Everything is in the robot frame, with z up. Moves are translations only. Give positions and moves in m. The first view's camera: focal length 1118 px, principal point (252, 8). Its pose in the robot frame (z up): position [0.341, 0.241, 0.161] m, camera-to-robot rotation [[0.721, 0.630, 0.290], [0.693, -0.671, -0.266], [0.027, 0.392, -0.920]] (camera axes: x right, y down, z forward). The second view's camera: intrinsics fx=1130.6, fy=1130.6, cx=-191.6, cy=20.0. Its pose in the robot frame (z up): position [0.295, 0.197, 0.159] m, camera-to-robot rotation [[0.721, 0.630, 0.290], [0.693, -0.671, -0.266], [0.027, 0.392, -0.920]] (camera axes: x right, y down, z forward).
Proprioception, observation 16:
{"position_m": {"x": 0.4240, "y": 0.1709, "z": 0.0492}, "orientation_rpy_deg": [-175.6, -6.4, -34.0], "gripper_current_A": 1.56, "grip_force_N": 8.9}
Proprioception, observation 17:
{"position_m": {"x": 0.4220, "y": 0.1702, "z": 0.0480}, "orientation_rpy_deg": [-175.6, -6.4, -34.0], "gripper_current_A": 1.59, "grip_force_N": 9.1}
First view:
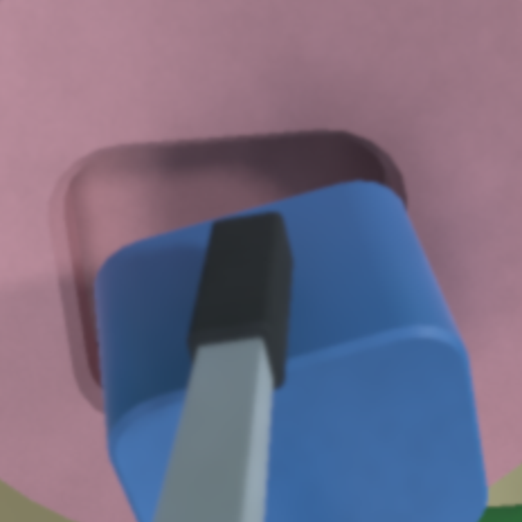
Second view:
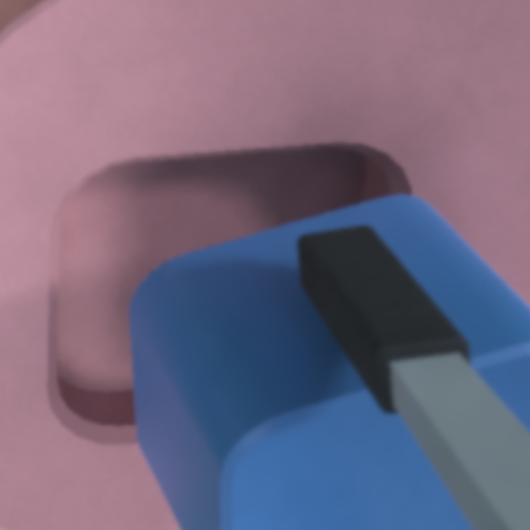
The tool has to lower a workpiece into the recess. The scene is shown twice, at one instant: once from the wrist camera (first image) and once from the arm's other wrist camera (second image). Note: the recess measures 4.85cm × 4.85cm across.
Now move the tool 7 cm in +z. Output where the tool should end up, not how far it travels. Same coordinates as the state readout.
{"x": 0.4220, "y": 0.1702, "z": 0.1180}
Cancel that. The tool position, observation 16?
{"x": 0.4240, "y": 0.1709, "z": 0.0492}
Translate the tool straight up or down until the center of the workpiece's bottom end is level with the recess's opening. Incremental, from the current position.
{"x": 0.0000, "y": 0.0000, "z": -0.0073}
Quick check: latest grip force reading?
9.1 N
